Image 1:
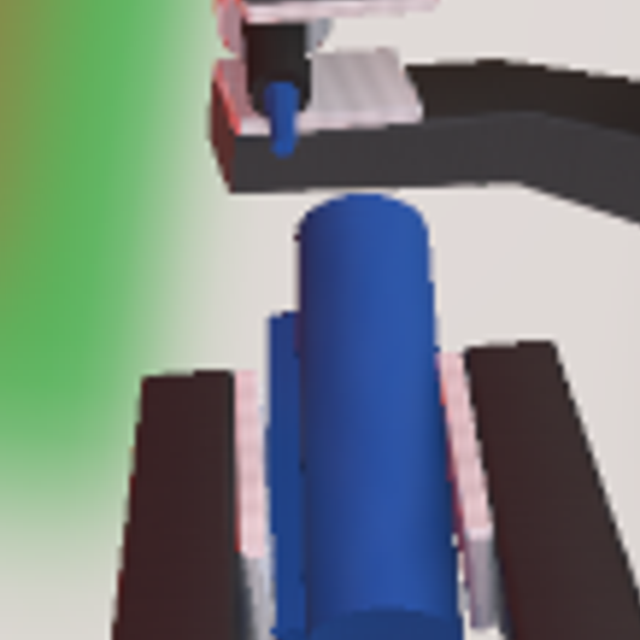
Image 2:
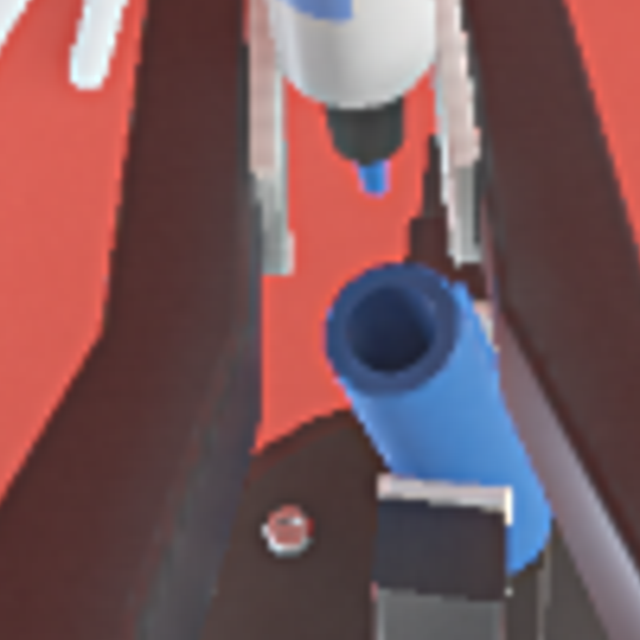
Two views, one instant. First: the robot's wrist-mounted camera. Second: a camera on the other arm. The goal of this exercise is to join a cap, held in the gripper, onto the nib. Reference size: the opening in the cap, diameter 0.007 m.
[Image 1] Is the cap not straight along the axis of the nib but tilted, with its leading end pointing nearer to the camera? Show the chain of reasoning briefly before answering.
Leading end at (361, 233)
30 mm back along its center line: (380, 569)
If it were straight, that would be at (397, 525)
The difference has a component of 48.1 px further from the camera
At about 9.55 px/mm, that's 48.1 / 9.55 = 5.0 mm
Its rear end leans asin(5.0 / 30) = 10° that way, so its leading end points nearer to the camera
=> yes
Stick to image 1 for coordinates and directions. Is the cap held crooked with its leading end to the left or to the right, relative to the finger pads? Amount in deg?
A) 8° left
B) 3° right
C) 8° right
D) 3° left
B
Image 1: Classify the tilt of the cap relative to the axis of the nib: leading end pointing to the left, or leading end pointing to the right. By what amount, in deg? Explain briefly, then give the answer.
Leading end at (361, 233)
30 mm back along its center line: (380, 569)
If it were straight, that would be at (397, 525)
The difference has a component of 20.0 px to the left
At about 14.44 px/mm, that's 20.0 / 14.44 = 1.4 mm
Its rear end leans asin(1.4 / 30) = 3° that way, so its leading end points to the right
=> 3° right
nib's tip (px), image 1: (283, 147)
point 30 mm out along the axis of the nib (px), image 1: (304, 407)
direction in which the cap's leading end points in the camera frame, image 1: [0.02, -0.70, 0.72]
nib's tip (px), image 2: (375, 184)
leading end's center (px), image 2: (391, 327)
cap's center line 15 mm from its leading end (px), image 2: (436, 411)
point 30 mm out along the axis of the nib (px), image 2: (400, 374)
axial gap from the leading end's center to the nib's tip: 10.6 mm
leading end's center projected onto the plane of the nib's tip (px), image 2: (381, 256)
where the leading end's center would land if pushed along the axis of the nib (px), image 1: (351, 150)
